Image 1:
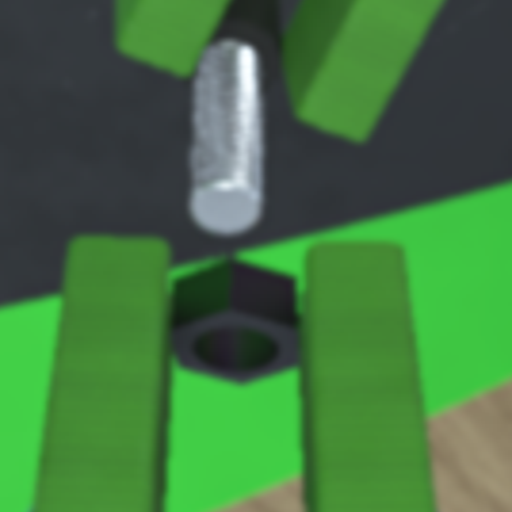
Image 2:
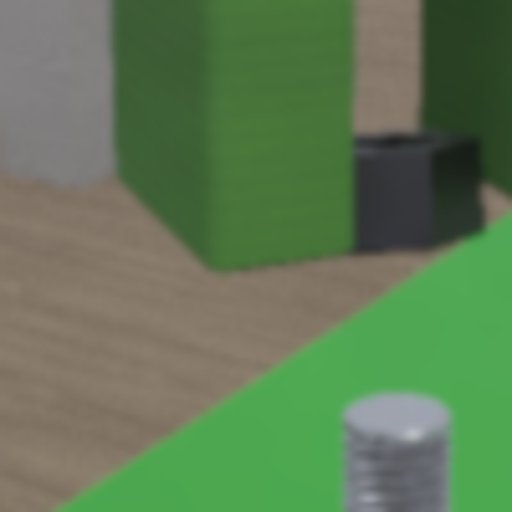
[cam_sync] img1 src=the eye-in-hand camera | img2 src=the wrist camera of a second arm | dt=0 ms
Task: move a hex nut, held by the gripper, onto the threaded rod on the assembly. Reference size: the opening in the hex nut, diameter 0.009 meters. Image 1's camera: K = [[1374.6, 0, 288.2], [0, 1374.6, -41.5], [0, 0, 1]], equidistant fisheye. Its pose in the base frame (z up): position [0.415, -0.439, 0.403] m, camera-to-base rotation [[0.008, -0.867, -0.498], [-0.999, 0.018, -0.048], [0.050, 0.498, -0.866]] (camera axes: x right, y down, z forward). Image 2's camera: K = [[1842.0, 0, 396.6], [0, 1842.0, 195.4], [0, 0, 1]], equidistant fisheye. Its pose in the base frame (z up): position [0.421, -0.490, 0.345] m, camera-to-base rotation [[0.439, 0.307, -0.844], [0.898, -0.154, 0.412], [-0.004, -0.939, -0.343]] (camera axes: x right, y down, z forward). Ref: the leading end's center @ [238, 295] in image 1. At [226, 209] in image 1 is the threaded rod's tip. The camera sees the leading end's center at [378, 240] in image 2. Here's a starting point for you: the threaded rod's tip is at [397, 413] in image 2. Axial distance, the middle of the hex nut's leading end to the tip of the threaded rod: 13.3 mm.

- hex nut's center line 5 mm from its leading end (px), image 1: [236, 335]
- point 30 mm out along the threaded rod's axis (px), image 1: [221, 421]
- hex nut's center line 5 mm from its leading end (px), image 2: [375, 167]
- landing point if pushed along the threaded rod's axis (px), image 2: [379, 417]
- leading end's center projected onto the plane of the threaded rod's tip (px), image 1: [238, 208]
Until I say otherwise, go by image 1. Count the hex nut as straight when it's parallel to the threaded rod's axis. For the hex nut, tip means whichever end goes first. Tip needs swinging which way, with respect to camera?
Away from the camera.
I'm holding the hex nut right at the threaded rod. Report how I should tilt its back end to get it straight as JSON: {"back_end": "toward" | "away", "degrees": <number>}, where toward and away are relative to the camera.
{"back_end": "toward", "degrees": 9}
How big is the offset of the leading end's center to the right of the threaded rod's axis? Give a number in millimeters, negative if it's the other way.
1.4
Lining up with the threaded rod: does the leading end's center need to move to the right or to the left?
left
